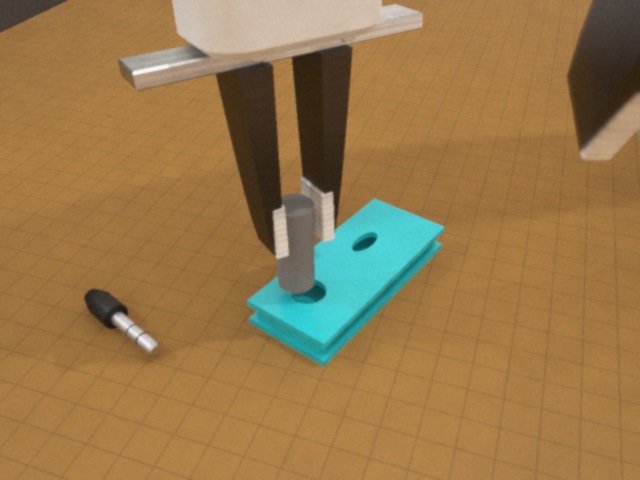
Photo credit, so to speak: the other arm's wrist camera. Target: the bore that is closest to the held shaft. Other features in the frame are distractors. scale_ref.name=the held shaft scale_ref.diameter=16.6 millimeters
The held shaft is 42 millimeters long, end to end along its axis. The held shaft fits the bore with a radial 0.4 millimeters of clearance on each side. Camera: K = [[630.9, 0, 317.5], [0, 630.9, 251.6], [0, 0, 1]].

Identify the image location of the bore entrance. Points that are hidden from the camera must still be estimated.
[307, 290]
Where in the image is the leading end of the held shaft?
[296, 281]
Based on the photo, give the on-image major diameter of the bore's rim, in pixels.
38
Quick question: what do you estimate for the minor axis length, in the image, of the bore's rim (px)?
25
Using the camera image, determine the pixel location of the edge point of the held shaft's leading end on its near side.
[296, 293]
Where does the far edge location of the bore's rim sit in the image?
[307, 278]
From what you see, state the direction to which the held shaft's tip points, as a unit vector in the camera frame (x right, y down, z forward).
[0.00, 0.78, 0.62]
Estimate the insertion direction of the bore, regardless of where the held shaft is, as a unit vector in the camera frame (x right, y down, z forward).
[0.00, 0.78, 0.63]
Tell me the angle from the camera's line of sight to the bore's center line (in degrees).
47.7
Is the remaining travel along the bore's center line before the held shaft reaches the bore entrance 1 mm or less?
No
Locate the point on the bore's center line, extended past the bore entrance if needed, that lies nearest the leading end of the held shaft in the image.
[307, 280]
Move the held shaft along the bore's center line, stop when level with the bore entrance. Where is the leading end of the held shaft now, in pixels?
[296, 291]
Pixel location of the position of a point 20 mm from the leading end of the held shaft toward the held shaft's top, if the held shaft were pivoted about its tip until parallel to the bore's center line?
[295, 246]
